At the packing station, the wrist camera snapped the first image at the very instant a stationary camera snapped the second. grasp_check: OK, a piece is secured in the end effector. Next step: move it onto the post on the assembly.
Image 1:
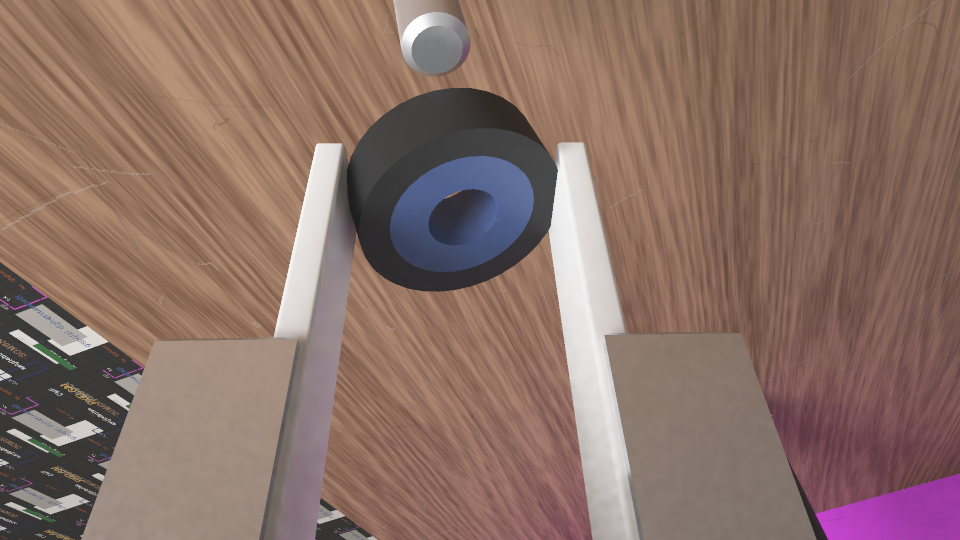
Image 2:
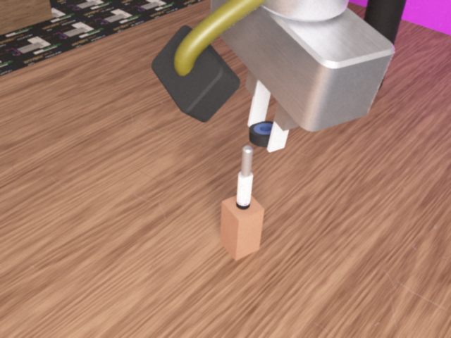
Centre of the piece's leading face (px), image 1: (442, 172)
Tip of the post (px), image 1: (437, 50)
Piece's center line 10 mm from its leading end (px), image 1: (463, 216)
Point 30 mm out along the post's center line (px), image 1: (472, 200)
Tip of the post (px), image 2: (248, 147)
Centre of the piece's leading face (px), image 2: (265, 139)
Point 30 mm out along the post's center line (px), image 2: (250, 119)
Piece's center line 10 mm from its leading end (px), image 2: (265, 129)
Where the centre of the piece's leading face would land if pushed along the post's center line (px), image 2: (265, 142)
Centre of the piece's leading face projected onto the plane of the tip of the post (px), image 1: (439, 157)

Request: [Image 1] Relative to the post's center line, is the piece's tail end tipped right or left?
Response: Right

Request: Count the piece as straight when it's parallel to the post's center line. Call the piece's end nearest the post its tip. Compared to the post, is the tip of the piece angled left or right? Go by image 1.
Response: Left.

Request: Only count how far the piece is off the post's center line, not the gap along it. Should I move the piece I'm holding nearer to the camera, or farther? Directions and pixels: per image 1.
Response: I should move it nearer.
